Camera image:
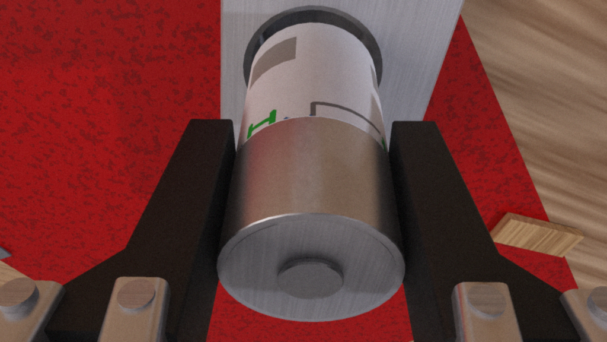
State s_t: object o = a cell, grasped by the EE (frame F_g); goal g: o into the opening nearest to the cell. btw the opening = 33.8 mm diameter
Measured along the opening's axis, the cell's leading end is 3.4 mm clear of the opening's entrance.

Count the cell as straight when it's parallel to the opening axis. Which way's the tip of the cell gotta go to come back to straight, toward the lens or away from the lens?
Away
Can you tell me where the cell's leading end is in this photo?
(312, 79)
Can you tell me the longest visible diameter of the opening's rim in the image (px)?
124
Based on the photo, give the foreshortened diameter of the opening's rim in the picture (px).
109
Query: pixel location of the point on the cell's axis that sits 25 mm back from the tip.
(312, 141)
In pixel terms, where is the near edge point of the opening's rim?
(313, 13)
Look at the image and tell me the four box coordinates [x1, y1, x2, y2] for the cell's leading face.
[251, 21, 374, 128]
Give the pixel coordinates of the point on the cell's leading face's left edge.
(251, 79)
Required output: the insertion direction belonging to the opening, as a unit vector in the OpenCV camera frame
[0.02, -0.67, 0.74]
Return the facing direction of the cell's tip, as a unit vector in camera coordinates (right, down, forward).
[0.02, -0.70, 0.72]
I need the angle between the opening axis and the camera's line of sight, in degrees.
31
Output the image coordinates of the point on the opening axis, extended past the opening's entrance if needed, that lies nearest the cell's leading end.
(312, 79)
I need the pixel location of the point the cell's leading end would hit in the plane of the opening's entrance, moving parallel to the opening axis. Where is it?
(312, 73)
